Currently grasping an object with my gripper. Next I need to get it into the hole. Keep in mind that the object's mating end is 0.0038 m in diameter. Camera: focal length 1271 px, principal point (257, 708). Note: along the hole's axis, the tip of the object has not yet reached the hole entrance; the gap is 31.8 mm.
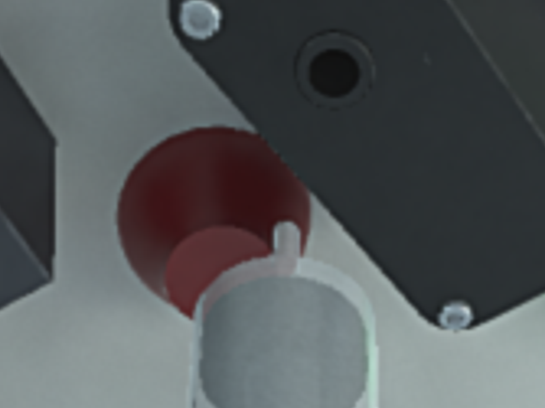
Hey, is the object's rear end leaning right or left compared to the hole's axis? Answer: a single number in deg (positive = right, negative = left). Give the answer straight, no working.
3

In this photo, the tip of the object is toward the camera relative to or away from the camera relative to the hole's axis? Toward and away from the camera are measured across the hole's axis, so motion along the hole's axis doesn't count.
Away

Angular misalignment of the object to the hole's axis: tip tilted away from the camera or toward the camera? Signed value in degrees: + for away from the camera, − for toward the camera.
0

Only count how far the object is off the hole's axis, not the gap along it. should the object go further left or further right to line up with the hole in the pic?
further right

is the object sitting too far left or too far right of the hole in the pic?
too far left
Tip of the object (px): (286, 232)
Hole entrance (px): (334, 73)
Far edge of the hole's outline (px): (331, 97)
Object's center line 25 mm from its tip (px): (283, 373)
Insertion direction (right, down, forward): [0.08, -0.87, 0.50]
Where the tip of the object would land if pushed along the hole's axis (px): (301, 80)
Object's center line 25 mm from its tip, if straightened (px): (272, 372)
